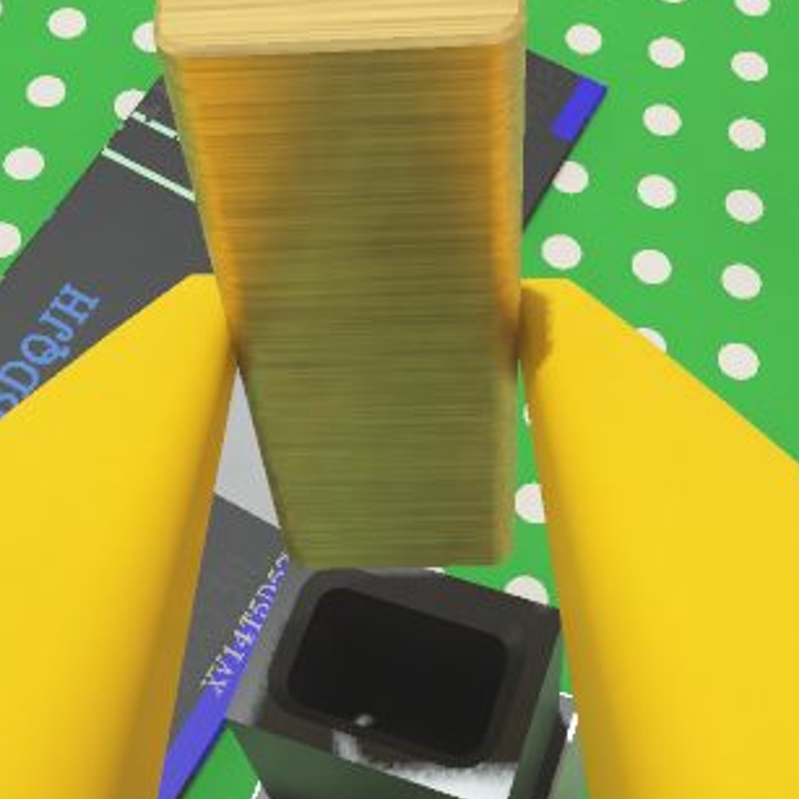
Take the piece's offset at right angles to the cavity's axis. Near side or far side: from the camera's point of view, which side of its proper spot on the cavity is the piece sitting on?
Far side
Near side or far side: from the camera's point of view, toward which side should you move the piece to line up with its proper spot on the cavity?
Near side
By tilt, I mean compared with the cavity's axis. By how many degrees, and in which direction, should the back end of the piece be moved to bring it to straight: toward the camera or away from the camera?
3°, toward the camera
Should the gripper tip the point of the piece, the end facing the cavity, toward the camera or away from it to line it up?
Away from it
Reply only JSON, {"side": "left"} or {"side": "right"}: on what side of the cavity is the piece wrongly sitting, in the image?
{"side": "right"}
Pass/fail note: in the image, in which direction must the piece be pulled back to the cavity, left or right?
Left
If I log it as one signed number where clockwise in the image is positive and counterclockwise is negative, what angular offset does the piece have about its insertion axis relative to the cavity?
-20°
